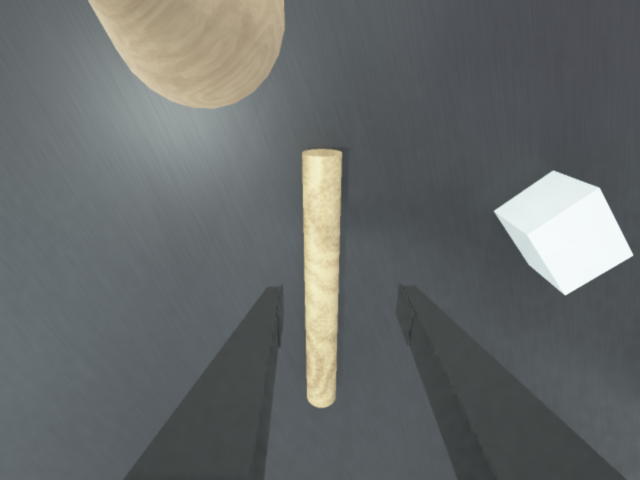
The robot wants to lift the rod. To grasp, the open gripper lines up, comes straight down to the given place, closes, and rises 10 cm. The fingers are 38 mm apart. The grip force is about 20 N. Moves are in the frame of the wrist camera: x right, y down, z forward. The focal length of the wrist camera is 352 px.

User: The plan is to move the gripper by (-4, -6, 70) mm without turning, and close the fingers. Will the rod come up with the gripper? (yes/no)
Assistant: yes

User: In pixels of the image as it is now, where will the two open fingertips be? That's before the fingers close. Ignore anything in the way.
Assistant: (290, 265) and (361, 265)

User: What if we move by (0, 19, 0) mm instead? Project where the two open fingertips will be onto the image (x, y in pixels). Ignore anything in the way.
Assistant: (283, 357) and (397, 355)

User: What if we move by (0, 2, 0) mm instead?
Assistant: (283, 305) and (397, 303)
